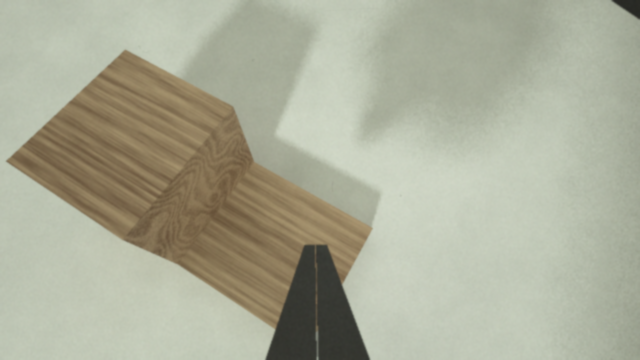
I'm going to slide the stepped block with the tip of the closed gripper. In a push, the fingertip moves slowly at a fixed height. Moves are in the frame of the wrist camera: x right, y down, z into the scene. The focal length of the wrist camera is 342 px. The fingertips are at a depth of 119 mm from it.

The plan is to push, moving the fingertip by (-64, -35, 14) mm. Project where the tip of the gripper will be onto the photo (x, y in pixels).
(151, 156)

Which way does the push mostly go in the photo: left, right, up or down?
left

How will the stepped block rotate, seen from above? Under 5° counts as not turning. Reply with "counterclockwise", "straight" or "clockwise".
straight
